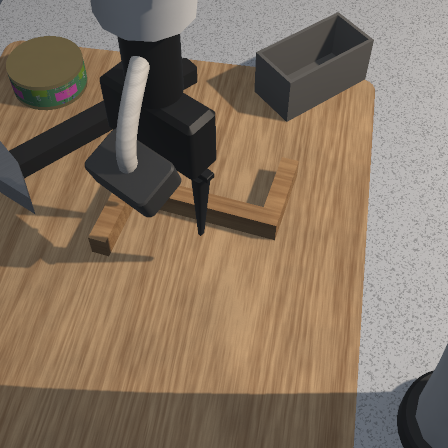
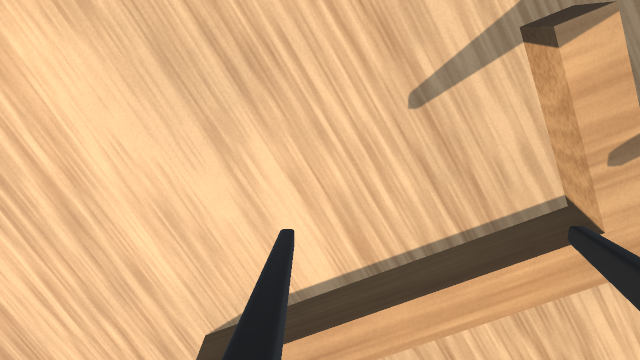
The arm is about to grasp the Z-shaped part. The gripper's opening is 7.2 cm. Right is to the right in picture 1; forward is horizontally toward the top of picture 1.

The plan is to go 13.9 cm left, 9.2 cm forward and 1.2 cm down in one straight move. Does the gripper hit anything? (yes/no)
no
